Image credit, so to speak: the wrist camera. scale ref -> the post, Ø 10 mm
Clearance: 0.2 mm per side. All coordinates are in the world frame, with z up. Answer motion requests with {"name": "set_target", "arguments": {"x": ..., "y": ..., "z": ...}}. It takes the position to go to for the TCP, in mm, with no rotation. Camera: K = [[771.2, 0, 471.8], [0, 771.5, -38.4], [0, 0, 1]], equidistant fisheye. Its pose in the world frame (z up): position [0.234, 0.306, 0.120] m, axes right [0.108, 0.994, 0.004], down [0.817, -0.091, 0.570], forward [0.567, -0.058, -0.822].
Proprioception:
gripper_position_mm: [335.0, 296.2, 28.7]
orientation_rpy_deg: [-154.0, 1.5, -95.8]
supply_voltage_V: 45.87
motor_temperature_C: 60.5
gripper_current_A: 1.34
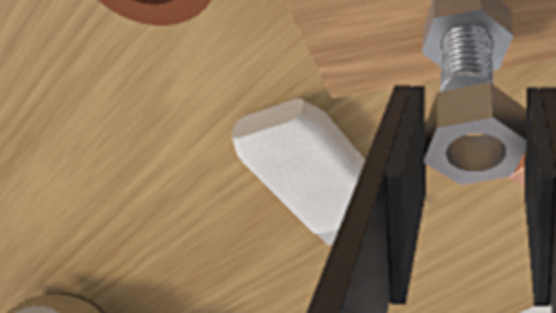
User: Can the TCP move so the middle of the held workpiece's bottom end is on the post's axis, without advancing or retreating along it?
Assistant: {"name": "set_target", "arguments": {"x": 335.0, "y": 295.0, "z": 28.7}}
